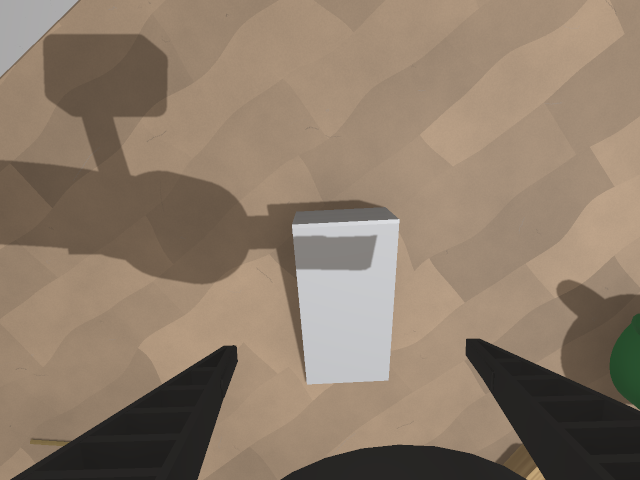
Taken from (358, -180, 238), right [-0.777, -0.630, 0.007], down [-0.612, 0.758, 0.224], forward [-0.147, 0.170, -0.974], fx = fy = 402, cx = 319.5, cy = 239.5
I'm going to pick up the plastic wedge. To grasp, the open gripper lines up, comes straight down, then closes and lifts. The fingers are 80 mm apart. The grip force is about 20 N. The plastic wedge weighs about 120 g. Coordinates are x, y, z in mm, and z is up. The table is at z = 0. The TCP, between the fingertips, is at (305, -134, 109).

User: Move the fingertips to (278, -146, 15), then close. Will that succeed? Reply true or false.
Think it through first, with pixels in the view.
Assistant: Open fingertips: (319, 284) and (456, 281)
Their height above the table: 15 mm
Way in: a finger hits the plastic wedge at (314, 288).
Answer: false
